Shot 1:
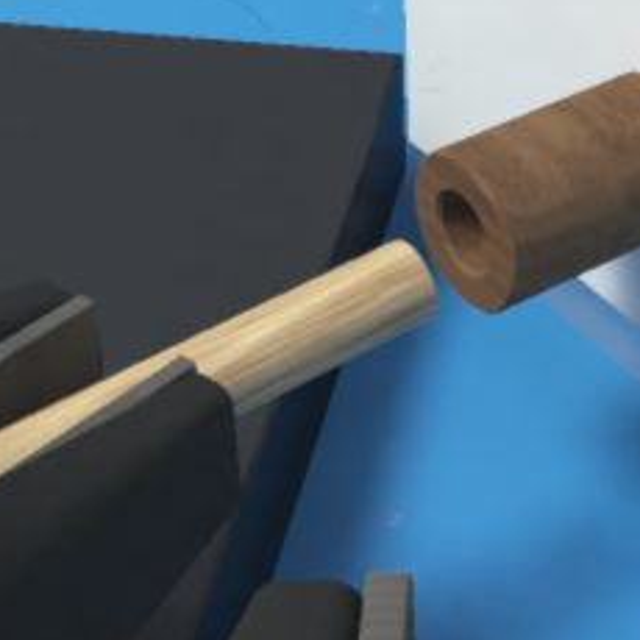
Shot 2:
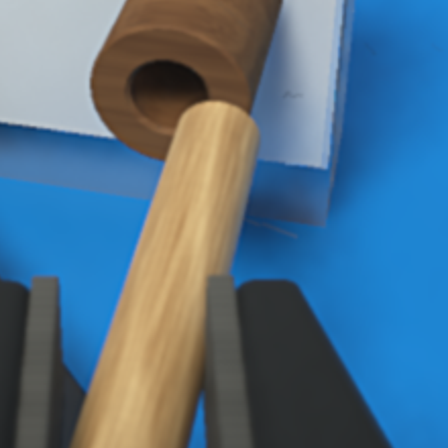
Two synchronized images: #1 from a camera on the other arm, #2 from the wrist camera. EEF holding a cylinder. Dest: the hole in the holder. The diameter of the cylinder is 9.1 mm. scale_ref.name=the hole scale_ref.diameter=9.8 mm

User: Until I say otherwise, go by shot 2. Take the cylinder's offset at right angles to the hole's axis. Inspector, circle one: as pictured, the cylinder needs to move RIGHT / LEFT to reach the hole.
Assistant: Left

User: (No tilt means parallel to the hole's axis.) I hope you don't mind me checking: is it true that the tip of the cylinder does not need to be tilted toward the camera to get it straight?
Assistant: Yes

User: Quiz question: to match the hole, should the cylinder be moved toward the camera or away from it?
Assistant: Away from it

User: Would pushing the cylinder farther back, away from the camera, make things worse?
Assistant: No
